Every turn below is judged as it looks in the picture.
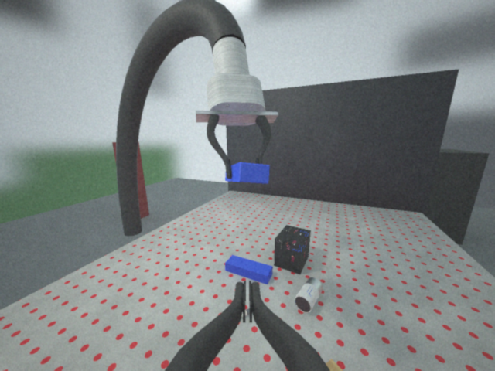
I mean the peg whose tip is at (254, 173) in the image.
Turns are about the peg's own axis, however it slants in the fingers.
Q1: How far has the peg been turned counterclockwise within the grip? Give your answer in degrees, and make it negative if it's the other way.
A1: -7.6
